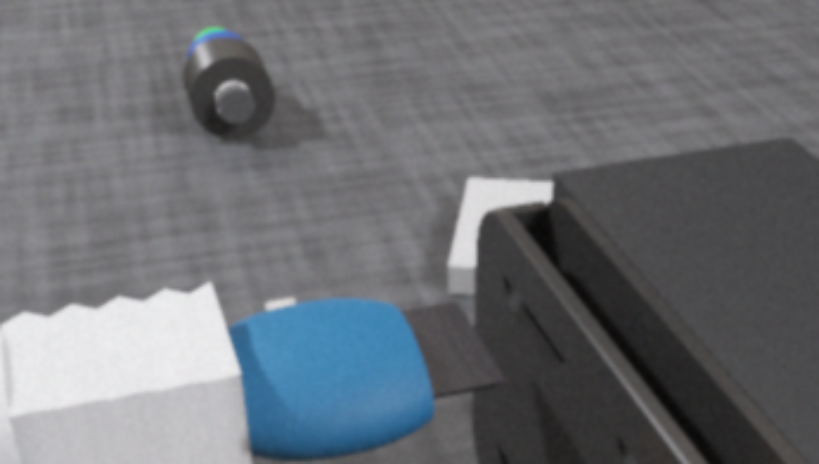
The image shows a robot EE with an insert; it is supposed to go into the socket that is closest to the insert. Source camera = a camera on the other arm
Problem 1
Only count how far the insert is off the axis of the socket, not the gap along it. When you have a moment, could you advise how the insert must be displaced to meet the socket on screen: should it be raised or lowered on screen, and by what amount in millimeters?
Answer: Raised, 2 mm
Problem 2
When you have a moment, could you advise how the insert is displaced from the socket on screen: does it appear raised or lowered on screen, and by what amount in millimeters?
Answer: Lowered, 2 mm
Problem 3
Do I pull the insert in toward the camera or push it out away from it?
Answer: Push it out away from the camera, 3 mm.
